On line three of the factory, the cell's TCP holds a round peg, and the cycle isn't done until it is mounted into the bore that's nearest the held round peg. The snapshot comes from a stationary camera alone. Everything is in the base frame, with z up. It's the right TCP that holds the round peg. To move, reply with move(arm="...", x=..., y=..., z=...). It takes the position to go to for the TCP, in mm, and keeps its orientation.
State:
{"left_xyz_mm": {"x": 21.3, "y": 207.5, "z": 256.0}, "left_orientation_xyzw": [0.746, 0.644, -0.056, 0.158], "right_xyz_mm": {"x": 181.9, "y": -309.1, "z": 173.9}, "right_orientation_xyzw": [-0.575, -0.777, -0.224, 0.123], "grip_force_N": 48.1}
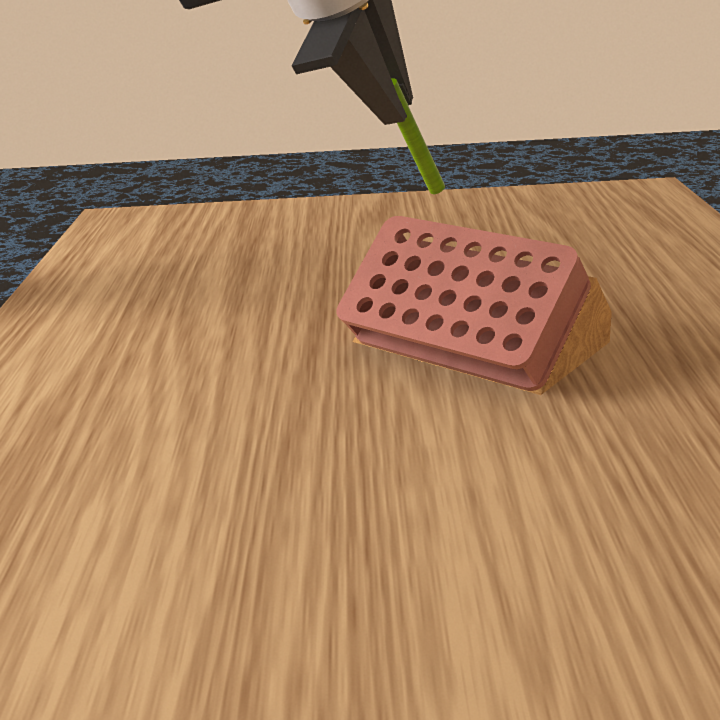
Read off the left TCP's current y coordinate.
207.5

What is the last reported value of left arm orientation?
[0.746, 0.644, -0.056, 0.158]

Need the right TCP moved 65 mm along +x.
move(arm="right", x=246.9, y=-309.1, z=173.9)
